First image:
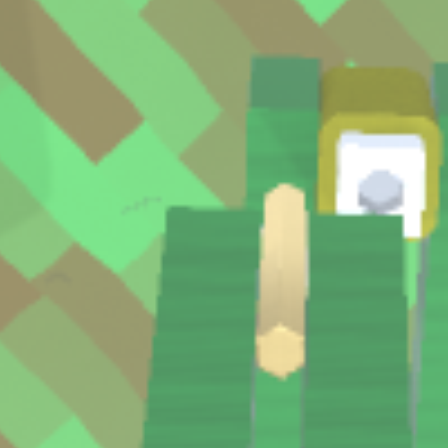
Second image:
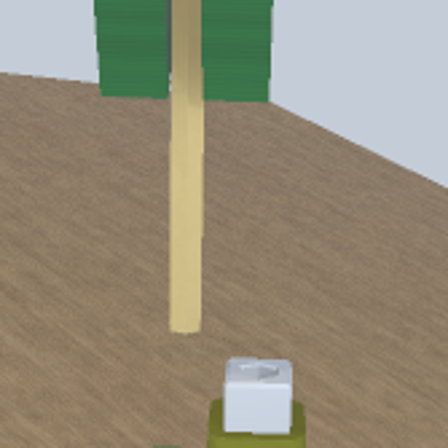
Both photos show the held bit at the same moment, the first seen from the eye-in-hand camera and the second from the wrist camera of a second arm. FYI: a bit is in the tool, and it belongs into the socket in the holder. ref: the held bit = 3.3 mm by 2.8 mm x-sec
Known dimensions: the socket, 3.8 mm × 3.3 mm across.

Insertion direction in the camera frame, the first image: [0.00, -0.24, 0.97]
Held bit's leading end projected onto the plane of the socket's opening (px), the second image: (184, 367)
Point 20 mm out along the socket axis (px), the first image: (391, 269)
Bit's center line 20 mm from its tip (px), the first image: (283, 282)
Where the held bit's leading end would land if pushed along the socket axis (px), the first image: (286, 190)
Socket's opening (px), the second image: (258, 370)
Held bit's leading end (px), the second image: (184, 329)
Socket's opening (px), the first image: (381, 193)
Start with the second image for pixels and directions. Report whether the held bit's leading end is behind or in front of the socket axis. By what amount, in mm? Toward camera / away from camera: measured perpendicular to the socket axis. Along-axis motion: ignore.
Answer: 0.2 mm behind
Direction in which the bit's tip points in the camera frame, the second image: [-0.03, 0.91, 0.41]
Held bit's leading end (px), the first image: (285, 203)
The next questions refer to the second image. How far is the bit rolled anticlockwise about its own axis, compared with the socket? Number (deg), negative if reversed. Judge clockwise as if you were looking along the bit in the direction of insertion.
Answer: 5
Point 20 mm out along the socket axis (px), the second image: (266, 161)
